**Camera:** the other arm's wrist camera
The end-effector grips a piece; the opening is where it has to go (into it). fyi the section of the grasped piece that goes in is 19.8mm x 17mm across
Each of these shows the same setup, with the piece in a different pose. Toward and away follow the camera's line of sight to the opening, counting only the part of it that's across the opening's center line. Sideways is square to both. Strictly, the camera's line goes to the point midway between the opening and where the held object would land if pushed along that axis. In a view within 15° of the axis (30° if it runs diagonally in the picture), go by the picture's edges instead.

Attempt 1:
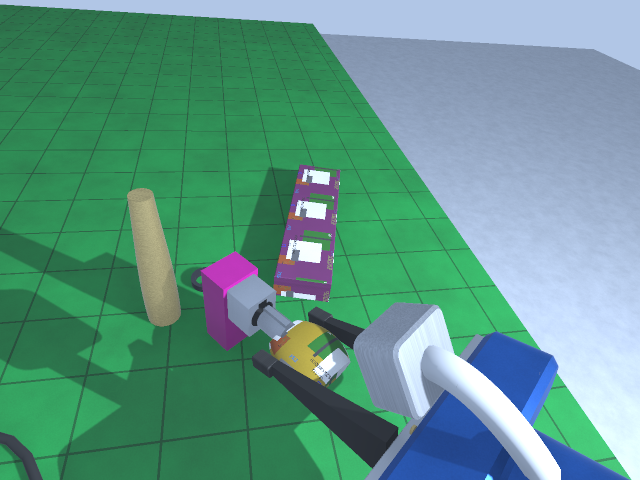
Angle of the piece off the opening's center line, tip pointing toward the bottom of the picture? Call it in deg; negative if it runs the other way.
0
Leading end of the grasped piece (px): (265, 316)
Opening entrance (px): (262, 313)
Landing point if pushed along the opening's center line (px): (262, 313)
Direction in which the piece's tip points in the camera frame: [-0.74, -0.50, 0.46]
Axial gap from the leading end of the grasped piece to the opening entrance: 3.3 mm

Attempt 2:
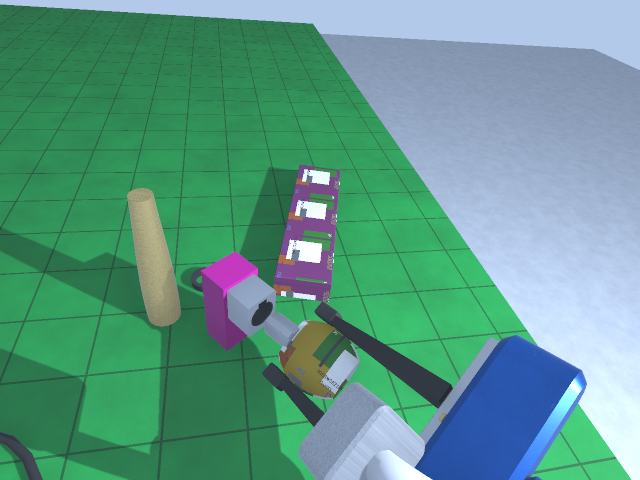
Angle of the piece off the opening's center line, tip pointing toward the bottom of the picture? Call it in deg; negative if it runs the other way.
2
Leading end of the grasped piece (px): (272, 322)
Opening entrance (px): (262, 313)
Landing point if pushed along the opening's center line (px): (262, 314)
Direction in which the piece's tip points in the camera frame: [-0.75, -0.47, 0.46]
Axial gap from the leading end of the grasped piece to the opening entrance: 10.3 mm

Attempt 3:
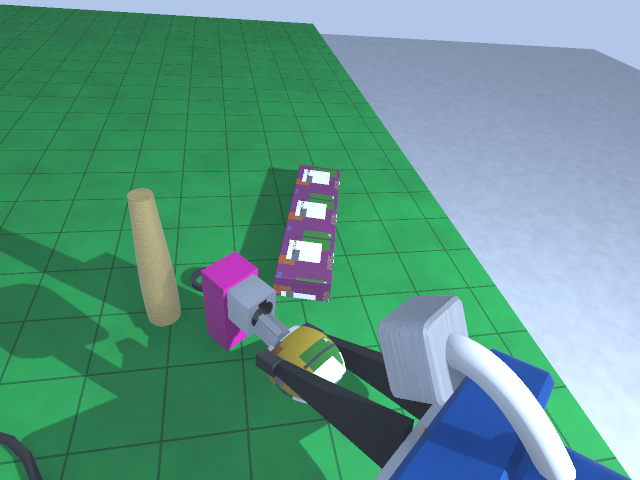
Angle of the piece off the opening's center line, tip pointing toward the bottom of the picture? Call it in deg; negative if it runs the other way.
-3
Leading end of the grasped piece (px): (264, 323)
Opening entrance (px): (262, 313)
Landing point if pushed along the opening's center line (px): (256, 317)
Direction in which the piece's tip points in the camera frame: [-0.67, -0.48, 0.56]
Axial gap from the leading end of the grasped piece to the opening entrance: 7.3 mm
